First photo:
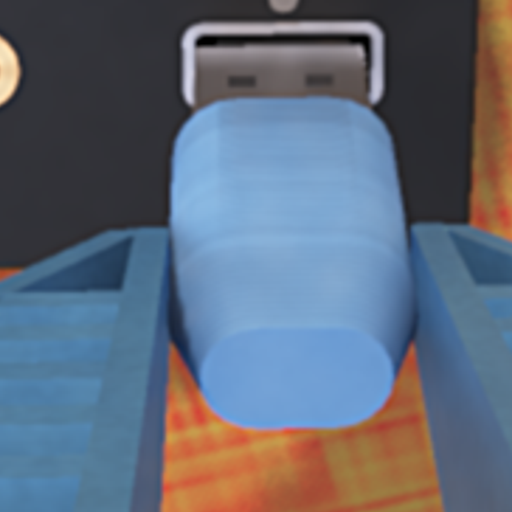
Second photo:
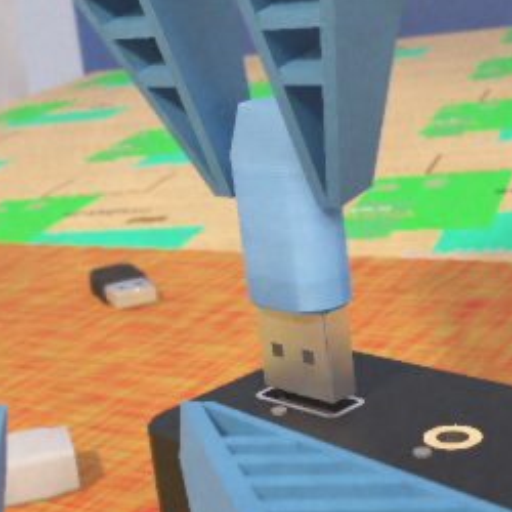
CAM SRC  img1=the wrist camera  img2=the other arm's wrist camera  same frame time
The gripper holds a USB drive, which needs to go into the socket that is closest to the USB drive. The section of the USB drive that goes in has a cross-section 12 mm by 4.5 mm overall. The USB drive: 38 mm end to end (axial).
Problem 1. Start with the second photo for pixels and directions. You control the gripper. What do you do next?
It's lined up and straight, so slide it straight in.
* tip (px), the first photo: (278, 73)
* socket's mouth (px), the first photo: (283, 65)
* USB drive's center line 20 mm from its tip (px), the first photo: (287, 215)
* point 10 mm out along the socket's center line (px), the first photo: (287, 131)
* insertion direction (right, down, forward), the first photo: [-0.03, -0.39, 0.92]
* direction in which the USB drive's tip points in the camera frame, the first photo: [-0.03, -0.39, 0.92]
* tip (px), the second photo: (309, 389)
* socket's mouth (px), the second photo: (308, 398)
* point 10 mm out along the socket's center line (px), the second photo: (300, 325)
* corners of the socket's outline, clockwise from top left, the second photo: (259, 395), (287, 382), (360, 401), (332, 415)
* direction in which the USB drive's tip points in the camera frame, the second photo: [0.15, 0.96, 0.23]
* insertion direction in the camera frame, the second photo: [0.15, 0.96, 0.23]
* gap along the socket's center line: 1 mm
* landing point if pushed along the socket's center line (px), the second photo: (311, 398)
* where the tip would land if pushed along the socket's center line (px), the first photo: (278, 65)
